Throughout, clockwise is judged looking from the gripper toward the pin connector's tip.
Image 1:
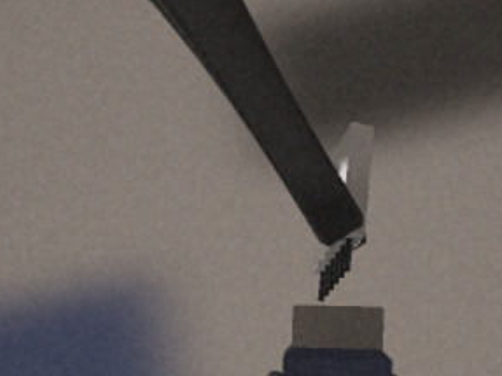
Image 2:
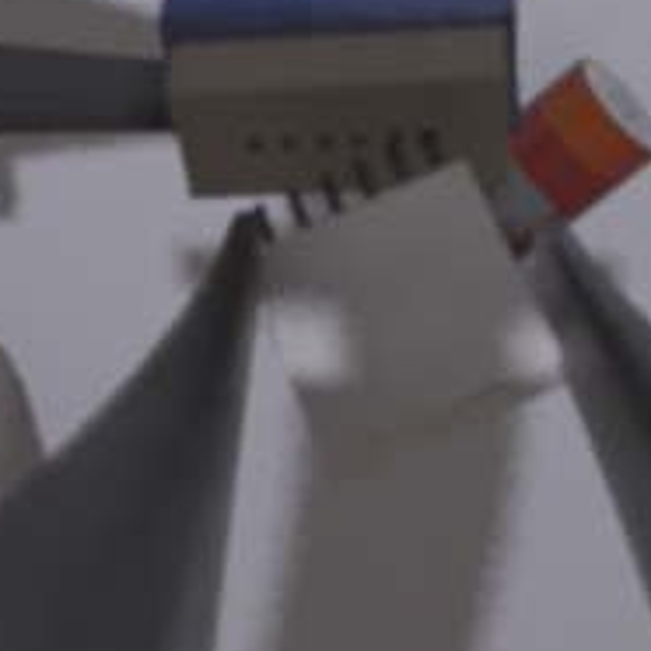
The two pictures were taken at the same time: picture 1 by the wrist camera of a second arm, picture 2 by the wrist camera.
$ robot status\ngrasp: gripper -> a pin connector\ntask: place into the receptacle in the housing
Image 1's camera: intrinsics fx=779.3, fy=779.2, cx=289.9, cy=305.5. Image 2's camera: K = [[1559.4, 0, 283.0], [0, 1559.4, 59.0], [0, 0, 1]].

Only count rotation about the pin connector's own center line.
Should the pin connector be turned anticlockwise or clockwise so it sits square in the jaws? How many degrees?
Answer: clockwise, 18.2 degrees
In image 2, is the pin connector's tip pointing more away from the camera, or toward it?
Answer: away
